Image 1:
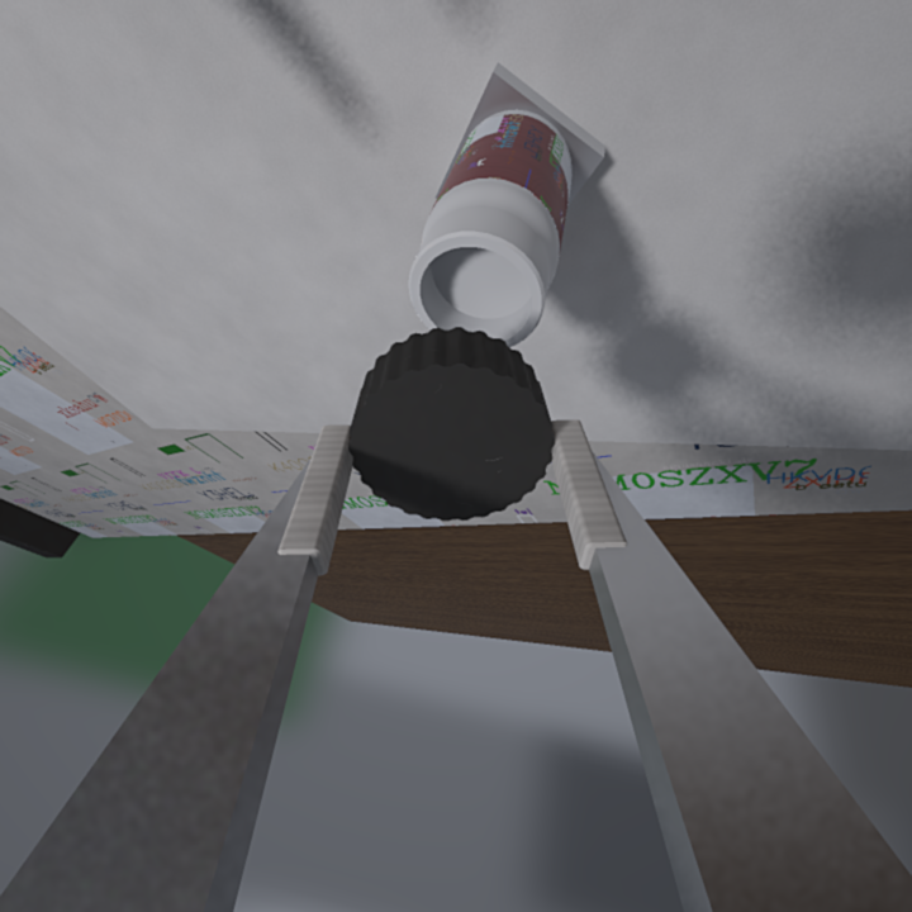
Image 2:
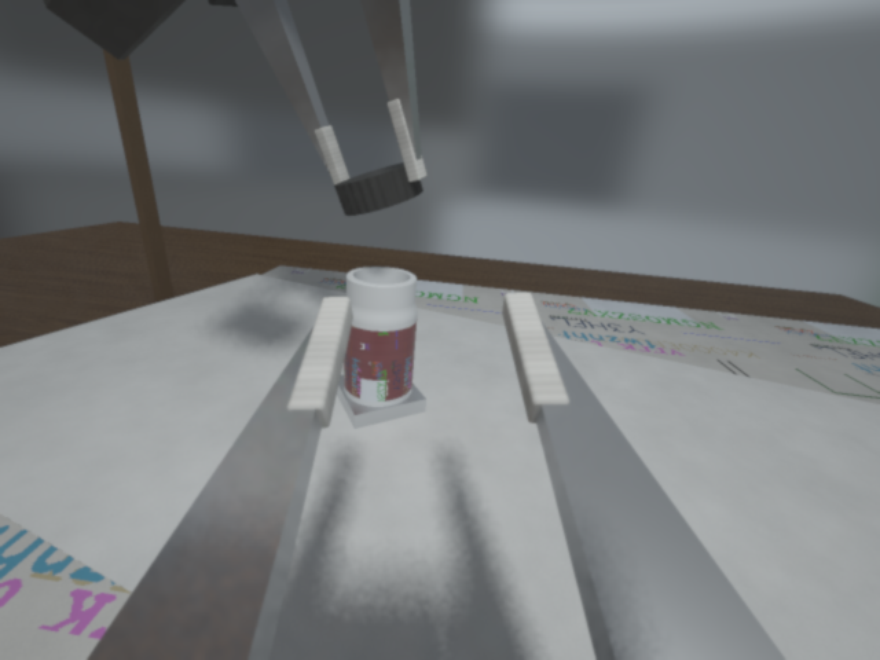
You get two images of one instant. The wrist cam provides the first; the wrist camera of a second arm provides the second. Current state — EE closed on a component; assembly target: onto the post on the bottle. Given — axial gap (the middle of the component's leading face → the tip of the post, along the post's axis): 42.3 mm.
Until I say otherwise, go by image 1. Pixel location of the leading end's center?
(451, 412)

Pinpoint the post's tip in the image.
(474, 301)

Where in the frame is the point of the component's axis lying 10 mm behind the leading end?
(451, 437)

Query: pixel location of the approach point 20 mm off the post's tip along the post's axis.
(460, 345)

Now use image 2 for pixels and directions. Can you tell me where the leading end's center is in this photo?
(384, 202)

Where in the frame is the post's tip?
(382, 275)

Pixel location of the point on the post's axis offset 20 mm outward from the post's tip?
(383, 242)

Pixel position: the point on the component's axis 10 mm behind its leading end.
(378, 184)

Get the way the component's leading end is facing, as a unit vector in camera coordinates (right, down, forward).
[0.26, 0.86, 0.45]

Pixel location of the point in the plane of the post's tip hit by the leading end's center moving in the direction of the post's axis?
(381, 273)

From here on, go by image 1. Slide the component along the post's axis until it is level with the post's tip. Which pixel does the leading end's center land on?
(482, 309)

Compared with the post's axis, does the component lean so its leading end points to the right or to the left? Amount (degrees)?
10° left

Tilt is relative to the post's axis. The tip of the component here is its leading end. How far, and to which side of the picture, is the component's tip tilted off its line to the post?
10° to the left

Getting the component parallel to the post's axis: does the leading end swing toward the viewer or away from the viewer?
toward

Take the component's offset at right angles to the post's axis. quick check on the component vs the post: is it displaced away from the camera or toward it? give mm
away from the camera, 2.0 mm

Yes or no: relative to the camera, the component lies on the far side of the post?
Yes

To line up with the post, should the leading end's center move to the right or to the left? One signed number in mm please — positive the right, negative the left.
-3.1
